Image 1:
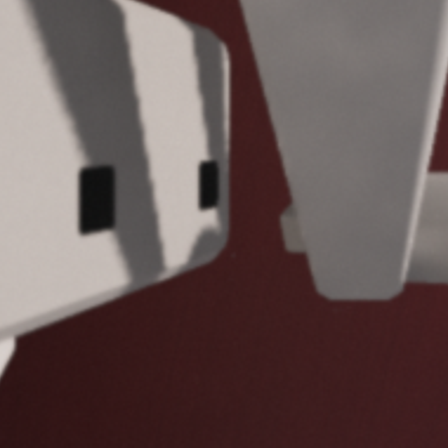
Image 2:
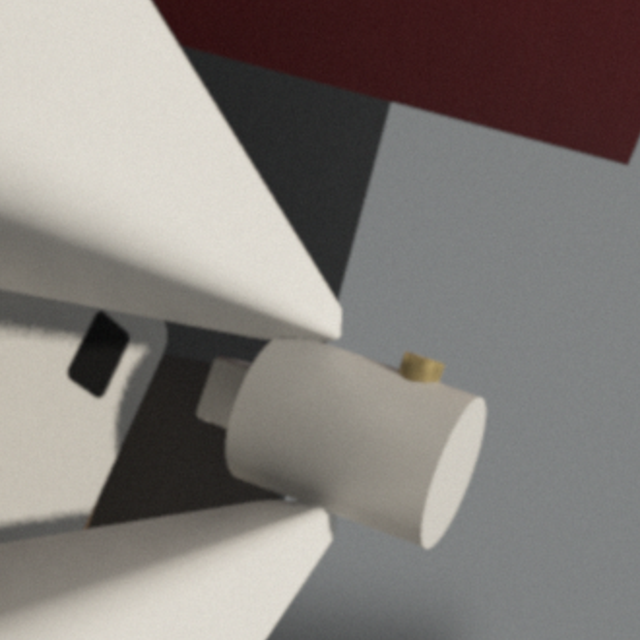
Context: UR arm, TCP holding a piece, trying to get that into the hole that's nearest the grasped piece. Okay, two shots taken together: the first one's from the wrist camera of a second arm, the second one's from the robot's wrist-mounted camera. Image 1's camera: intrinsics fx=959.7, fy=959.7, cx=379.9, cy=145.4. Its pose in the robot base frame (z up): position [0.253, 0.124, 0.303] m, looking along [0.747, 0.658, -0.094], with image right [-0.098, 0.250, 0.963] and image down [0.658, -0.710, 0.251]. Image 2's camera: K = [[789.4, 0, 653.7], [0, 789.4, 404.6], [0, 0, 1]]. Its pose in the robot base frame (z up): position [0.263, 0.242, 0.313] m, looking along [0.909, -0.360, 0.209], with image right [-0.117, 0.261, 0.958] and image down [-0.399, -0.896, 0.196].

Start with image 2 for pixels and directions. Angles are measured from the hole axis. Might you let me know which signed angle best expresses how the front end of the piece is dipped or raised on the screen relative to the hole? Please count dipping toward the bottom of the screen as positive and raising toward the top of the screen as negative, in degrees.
-11.5°
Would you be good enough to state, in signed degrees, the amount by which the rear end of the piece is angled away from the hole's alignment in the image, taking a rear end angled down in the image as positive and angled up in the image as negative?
+11.5°
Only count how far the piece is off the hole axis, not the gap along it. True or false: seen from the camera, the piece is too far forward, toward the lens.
False
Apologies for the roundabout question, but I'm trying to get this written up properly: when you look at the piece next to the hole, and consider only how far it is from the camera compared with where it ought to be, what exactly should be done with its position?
Move it closer to the camera
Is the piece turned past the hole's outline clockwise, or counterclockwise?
counterclockwise
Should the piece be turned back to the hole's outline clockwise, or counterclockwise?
clockwise
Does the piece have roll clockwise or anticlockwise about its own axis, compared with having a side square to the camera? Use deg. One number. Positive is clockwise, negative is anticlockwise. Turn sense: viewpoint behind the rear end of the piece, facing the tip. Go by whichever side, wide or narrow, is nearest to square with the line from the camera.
-9.1
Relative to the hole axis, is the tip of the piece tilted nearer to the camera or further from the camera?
further
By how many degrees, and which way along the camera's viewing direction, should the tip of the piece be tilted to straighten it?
4.6° toward the camera
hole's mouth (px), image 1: (208, 185)
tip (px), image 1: (294, 221)
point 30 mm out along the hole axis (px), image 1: (434, 186)
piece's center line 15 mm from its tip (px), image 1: (402, 225)
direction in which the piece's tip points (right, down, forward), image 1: [-0.94, 0.00, 0.35]
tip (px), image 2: (219, 387)
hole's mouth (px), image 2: (100, 355)
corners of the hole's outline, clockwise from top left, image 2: (99, 308), (131, 336), (101, 400), (65, 375)
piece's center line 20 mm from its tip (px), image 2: (372, 443)
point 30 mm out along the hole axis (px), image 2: (360, 388)
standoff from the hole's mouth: 11.6 mm
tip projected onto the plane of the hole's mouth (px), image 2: (123, 375)
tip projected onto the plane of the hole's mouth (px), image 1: (208, 220)
